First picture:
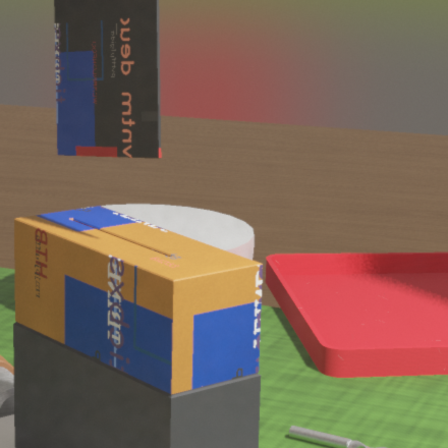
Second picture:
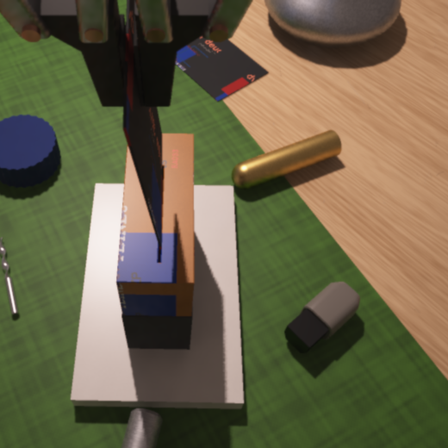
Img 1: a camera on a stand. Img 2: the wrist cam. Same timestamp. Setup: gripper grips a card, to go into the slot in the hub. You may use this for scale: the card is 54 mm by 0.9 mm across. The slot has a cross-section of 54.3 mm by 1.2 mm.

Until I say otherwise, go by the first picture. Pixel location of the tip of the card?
[107, 156]

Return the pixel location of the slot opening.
[119, 236]

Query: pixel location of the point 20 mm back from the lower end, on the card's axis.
[106, 93]

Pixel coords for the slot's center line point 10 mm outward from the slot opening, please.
[119, 206]

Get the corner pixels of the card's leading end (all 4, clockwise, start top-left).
[59, 155], [62, 155], [158, 158], [156, 158]

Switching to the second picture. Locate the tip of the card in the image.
[161, 189]

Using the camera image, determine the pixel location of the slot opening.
[161, 211]

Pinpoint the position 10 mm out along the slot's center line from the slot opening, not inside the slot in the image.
[160, 198]

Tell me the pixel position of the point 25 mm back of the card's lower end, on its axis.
[154, 158]

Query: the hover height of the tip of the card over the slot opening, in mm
25

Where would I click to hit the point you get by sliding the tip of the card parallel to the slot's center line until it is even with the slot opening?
[162, 222]

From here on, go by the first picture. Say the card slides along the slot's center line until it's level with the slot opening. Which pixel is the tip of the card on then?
[107, 232]

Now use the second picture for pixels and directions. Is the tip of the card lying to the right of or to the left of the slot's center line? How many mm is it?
0 mm

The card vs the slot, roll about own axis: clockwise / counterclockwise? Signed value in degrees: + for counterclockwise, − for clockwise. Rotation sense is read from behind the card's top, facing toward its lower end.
1

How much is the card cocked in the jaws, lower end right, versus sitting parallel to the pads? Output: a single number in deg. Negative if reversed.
5

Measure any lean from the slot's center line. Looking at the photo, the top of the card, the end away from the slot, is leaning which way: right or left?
left

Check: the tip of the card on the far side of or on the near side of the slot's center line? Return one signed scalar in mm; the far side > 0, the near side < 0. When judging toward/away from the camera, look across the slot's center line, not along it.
-6

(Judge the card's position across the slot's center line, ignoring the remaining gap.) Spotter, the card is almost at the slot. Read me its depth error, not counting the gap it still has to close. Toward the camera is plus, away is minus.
+6 mm

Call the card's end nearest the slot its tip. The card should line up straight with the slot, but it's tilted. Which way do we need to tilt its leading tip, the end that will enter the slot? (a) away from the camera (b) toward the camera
b
